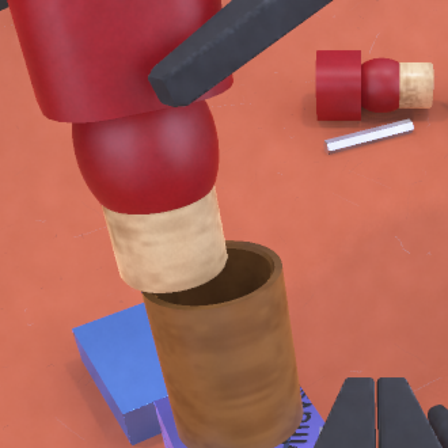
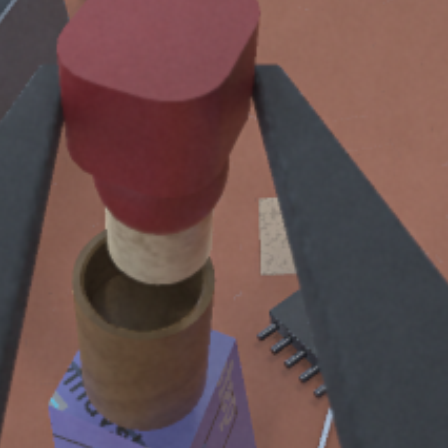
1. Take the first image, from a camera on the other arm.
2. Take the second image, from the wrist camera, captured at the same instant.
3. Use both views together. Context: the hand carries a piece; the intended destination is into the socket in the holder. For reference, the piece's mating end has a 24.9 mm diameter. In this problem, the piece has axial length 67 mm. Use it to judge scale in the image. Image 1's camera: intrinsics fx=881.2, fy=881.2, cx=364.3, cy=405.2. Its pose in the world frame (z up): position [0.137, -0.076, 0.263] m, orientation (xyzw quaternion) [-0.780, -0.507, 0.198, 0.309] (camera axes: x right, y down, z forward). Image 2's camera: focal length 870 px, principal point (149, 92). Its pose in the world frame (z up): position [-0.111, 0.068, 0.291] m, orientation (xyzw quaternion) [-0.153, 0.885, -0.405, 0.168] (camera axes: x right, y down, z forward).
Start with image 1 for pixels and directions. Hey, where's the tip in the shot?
(174, 267)

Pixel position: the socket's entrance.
(211, 273)

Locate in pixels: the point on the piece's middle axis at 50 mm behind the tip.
(124, 43)

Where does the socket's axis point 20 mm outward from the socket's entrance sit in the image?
(195, 193)

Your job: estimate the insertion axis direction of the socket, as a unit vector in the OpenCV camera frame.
[0.07, 0.80, 0.60]

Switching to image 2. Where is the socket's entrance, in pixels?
(143, 276)

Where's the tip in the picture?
(159, 242)

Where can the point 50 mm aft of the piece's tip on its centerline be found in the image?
(160, 90)

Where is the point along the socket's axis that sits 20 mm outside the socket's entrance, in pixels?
(142, 223)

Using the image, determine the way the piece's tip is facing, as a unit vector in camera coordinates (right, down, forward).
[0.01, 0.73, 0.68]

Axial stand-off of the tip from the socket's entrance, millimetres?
3.5 mm

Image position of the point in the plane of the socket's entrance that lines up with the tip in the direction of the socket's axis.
(159, 251)

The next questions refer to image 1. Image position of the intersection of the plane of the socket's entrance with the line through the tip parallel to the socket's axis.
(177, 280)

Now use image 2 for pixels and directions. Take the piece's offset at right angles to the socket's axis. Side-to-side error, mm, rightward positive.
3.9 mm

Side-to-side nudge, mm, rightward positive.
-3.9 mm

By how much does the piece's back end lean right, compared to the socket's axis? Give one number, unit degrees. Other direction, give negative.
0
